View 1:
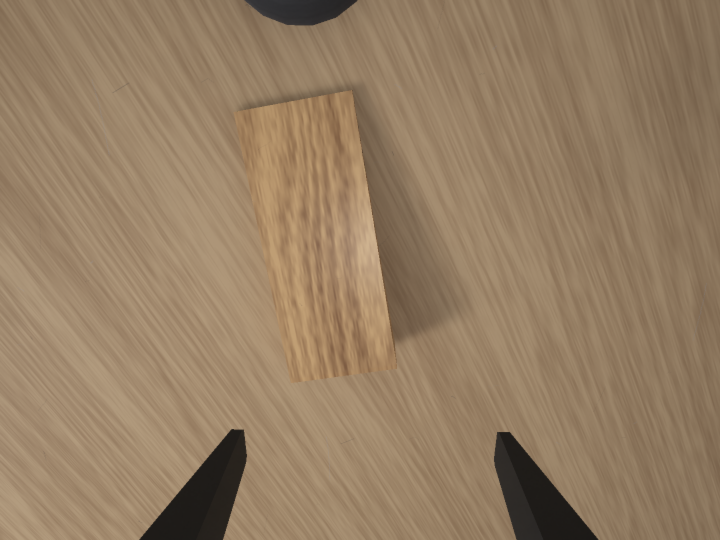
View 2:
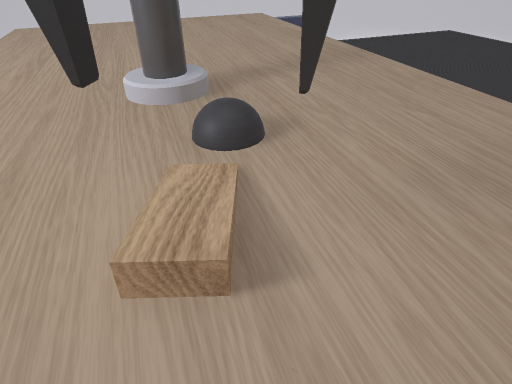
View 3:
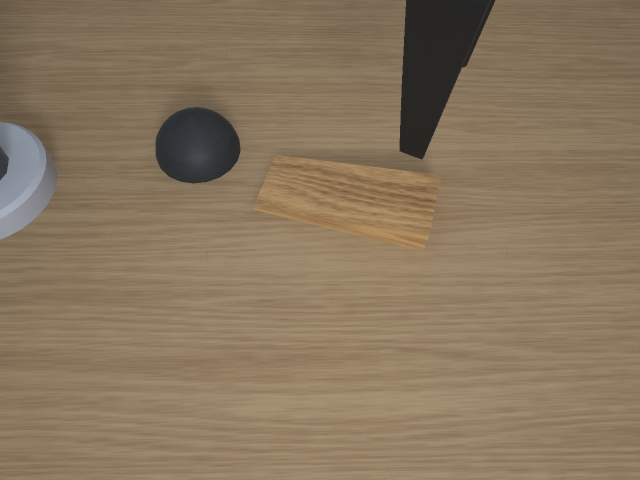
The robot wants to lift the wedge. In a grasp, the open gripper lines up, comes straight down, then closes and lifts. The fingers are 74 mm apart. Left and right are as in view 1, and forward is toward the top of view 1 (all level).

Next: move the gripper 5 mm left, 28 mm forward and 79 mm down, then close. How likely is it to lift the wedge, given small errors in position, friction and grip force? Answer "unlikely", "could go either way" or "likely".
could go either way

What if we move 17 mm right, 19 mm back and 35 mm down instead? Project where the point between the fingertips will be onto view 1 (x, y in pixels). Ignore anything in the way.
(414, 419)

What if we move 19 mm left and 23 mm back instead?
(309, 501)

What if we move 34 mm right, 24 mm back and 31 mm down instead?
(459, 439)

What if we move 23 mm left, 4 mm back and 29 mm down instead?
(306, 394)
